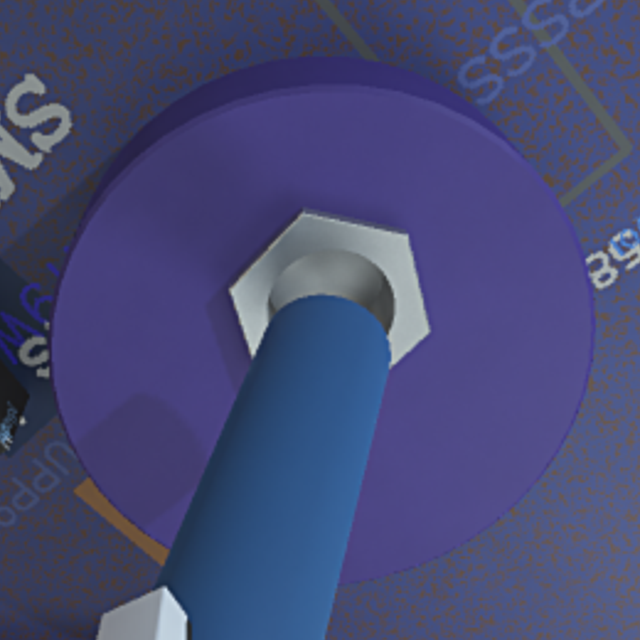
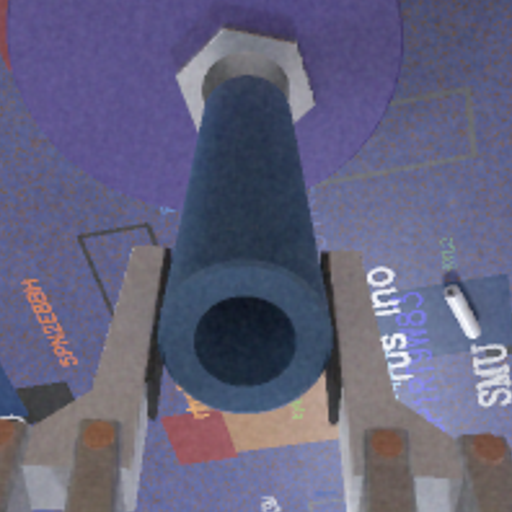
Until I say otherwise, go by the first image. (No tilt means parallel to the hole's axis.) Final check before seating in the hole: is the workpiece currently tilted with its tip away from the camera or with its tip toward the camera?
It is tilted with its tip 4.3° toward the camera.
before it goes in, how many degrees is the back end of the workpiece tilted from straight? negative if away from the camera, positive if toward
-4.3°
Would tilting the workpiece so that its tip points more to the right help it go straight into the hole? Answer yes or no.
no
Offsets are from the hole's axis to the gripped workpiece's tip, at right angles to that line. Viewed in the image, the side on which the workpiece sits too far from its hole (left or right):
Left
